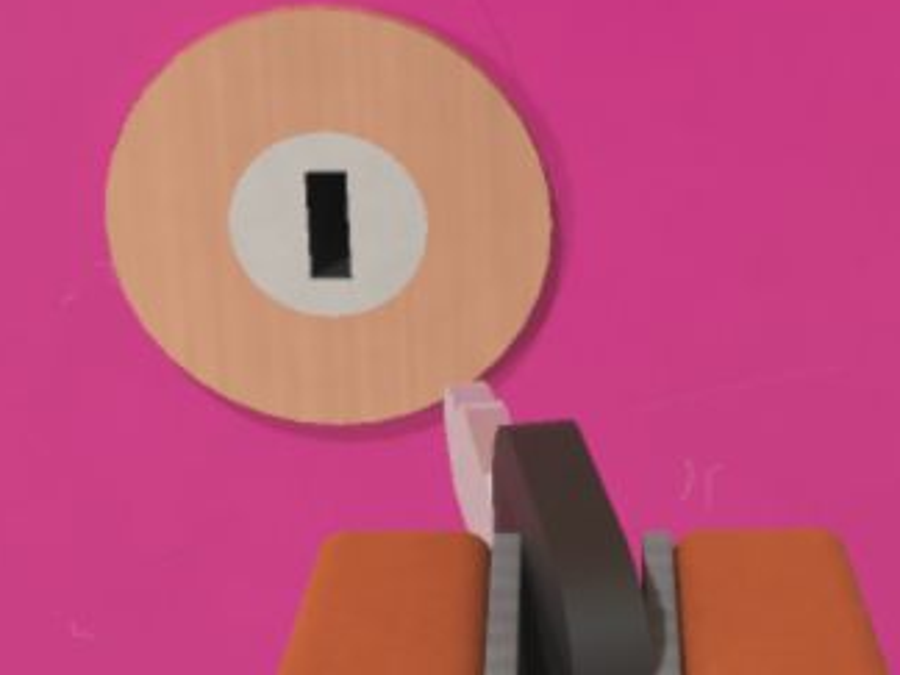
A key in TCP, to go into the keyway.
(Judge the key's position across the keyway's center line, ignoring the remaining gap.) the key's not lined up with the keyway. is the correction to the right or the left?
to the left
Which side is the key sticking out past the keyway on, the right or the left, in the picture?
right
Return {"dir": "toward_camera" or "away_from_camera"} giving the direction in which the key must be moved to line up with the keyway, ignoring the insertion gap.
{"dir": "away_from_camera"}
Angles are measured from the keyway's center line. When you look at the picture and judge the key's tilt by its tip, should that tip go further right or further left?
The tip should go further right.
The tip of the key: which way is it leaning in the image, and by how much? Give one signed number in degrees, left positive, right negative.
10.2°
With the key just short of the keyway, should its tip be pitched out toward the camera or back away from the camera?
Out toward the camera
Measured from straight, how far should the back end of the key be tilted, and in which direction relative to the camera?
2.6°, away from the camera
